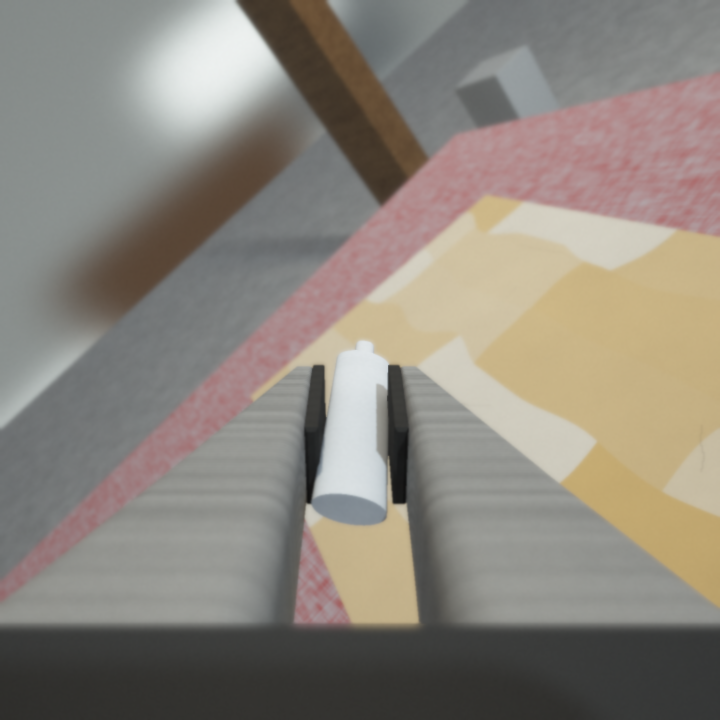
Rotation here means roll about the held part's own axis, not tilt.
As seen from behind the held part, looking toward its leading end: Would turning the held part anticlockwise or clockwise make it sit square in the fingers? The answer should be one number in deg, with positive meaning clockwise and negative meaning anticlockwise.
-11
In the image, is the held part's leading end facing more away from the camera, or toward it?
Away
